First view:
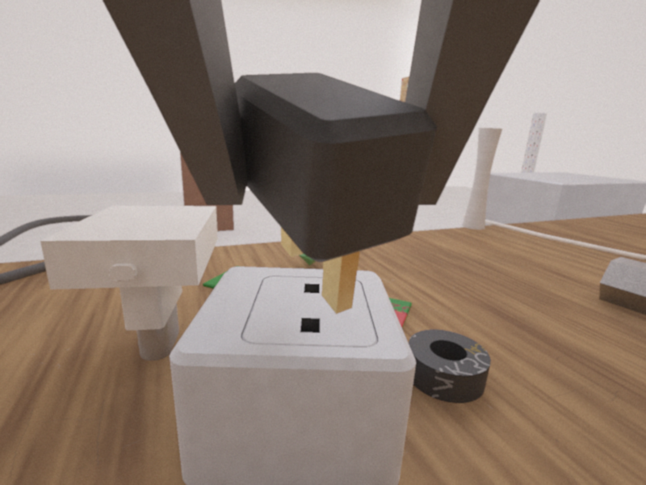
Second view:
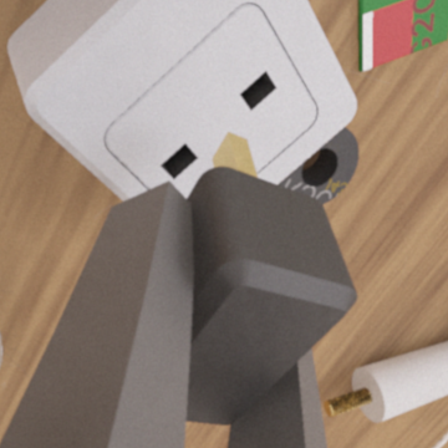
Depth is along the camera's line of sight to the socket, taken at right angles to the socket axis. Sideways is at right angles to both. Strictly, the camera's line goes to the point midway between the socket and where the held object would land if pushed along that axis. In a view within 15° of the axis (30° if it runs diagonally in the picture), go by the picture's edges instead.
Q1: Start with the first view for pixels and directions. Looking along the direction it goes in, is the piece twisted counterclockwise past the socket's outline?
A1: Yes.
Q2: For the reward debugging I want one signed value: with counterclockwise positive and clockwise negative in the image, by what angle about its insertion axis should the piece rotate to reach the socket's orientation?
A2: -29°
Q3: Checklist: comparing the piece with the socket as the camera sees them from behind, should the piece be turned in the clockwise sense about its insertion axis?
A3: Yes
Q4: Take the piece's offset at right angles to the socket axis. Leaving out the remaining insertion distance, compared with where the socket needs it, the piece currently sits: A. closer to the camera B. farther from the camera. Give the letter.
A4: A
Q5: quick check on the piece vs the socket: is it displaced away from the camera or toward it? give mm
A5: toward the camera, 11 mm
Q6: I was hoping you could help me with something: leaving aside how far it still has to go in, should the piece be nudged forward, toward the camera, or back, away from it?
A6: back
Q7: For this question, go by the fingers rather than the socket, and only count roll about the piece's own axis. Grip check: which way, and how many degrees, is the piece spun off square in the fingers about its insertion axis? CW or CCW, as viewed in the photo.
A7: CCW 29°
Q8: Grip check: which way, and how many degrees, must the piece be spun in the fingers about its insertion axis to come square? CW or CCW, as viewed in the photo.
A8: CW 29°
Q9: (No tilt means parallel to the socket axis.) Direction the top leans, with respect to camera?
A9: Toward the camera.
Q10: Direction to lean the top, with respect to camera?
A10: Away from the camera.
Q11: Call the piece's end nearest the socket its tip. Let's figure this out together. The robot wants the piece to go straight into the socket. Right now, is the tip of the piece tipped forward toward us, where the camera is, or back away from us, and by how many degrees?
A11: Back away from us, 17 degrees.
